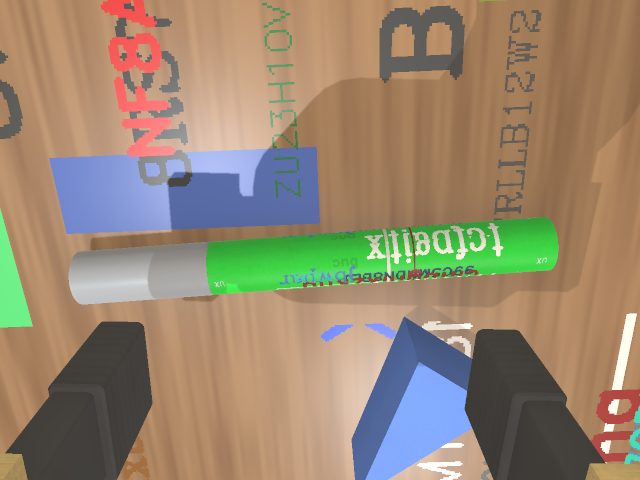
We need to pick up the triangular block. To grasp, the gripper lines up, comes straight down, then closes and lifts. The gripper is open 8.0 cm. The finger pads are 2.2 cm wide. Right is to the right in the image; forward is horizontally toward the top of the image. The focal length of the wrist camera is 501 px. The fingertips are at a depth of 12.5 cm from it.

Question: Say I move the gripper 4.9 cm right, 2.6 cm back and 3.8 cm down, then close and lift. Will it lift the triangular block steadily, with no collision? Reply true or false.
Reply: true

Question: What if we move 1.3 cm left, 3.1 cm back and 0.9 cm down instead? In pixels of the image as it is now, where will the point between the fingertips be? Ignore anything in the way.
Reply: [267, 441]

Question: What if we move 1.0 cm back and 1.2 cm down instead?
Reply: [310, 374]

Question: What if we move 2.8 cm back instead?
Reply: [310, 455]

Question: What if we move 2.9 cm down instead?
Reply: [311, 312]

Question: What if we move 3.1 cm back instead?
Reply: [310, 465]

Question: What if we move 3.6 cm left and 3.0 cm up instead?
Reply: [123, 460]

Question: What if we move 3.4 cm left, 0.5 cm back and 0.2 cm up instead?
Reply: [173, 391]
